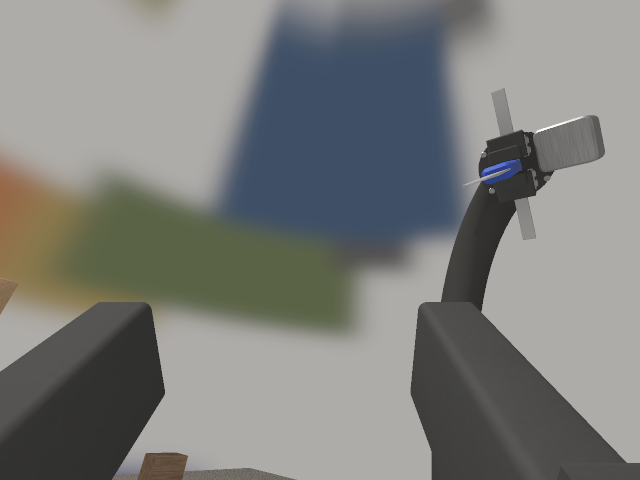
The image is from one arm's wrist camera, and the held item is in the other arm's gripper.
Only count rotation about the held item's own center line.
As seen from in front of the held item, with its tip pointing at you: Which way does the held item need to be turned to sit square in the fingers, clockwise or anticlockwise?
Clockwise
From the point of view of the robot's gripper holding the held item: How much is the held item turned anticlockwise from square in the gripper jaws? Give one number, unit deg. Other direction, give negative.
-4.9
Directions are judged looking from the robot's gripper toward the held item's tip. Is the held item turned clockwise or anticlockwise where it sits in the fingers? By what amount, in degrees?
4.9° clockwise
